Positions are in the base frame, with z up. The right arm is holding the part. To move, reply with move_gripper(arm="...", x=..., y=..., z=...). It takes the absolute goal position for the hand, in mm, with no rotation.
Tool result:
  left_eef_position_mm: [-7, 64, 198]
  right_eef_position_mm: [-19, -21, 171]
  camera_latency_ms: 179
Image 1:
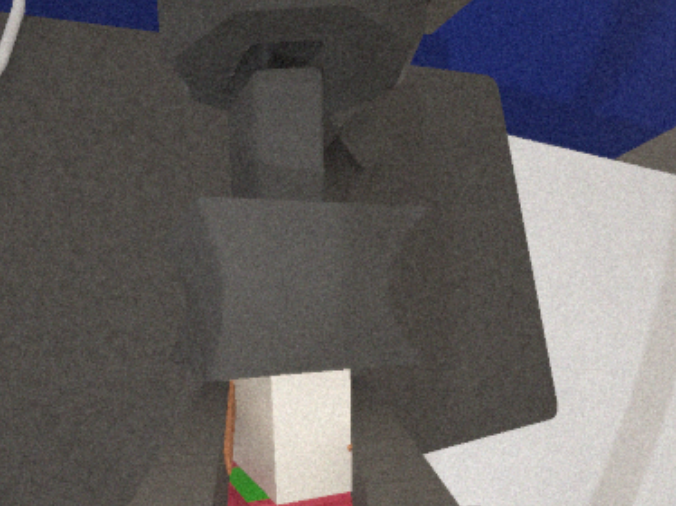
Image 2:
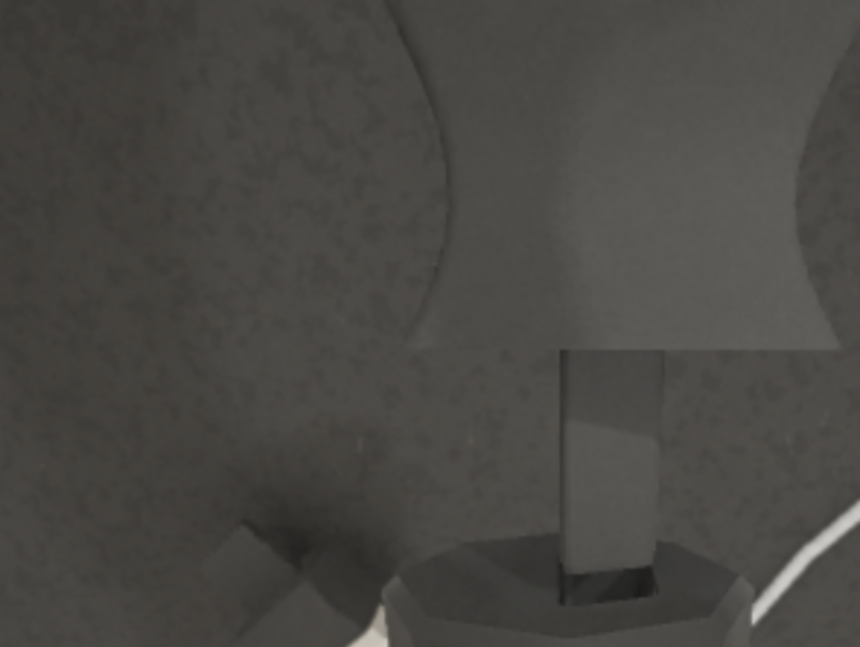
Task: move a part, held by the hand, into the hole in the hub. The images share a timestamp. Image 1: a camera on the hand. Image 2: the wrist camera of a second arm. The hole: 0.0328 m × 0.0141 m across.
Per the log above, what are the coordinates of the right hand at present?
[-19, -21, 171]
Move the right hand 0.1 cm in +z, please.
move_gripper(arm="right", x=-19, y=-21, z=172)
